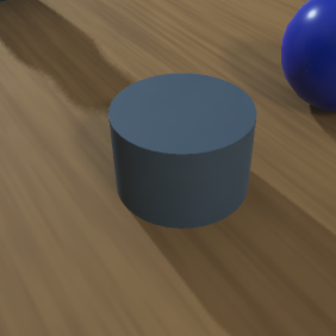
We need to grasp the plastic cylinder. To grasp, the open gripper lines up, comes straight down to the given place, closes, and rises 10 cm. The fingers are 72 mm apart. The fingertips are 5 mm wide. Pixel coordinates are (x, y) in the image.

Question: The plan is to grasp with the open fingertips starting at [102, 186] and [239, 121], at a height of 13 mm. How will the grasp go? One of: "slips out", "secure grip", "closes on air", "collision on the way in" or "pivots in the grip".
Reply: secure grip
